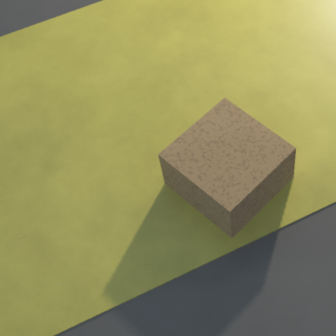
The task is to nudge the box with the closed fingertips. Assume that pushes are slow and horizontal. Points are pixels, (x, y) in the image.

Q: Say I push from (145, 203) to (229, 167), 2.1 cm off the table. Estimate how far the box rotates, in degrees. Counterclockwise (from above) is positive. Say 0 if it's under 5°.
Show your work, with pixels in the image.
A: In the image, it goes mostly right.
The center of mass is at (228, 166).
The push's line passes through the center of mass.
Pushing right, through the center of mass, slides it with almost no turn.
Answer: 0
